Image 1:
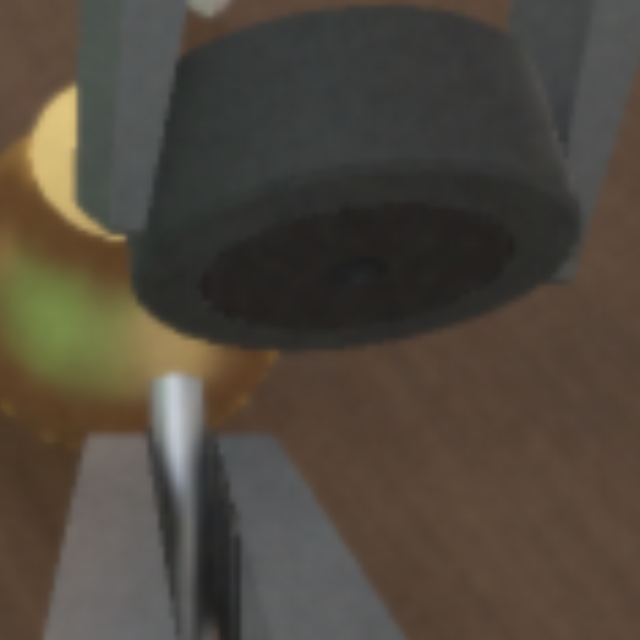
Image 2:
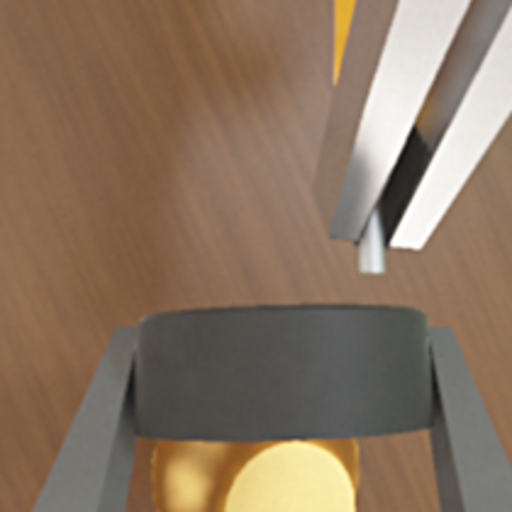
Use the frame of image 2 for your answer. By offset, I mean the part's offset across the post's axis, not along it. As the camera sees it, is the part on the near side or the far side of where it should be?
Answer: the near side
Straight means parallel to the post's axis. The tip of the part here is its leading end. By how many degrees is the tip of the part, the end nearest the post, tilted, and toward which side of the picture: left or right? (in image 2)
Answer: 2° to the left
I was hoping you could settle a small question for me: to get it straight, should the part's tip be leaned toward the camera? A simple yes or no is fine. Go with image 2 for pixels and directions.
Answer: No
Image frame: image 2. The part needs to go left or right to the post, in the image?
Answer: Right
